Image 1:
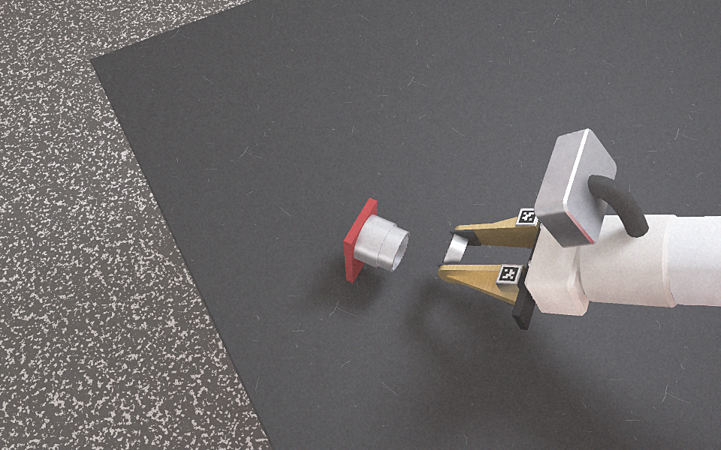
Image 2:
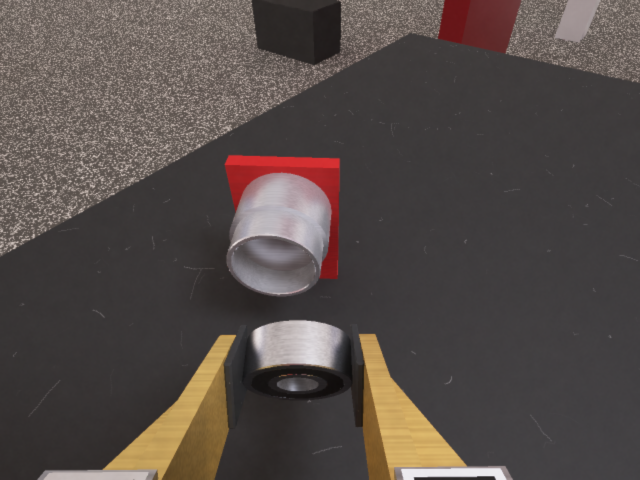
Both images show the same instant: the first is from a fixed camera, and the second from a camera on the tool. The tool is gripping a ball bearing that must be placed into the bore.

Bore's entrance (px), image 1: (400, 252)
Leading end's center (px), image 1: (446, 251)
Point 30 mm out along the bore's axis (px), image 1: (434, 266)
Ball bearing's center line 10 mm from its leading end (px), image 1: (458, 256)
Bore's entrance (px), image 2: (273, 268)
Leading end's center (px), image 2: (299, 343)
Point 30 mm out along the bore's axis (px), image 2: (258, 339)
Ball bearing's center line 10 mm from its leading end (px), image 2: (298, 377)
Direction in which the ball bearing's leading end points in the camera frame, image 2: [-0.01, -0.78, 0.63]
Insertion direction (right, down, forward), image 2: [0.07, -0.70, 0.71]
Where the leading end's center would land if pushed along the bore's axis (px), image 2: (310, 259)
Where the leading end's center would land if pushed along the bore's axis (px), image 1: (408, 235)
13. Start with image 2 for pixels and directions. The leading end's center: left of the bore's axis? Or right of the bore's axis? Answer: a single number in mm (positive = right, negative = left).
12.9
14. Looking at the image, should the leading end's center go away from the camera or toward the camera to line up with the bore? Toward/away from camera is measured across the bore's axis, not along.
Away
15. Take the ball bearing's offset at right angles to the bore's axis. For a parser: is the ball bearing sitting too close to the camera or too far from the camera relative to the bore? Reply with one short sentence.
It is too close to the camera.
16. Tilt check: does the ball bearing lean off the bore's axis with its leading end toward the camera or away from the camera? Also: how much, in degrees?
Toward, 6°
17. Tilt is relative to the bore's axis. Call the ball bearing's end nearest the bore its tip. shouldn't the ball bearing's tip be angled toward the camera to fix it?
no
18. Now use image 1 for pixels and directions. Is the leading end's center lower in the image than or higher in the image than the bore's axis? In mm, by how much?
Higher, 15.3 mm
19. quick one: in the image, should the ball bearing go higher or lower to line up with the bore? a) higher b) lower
b
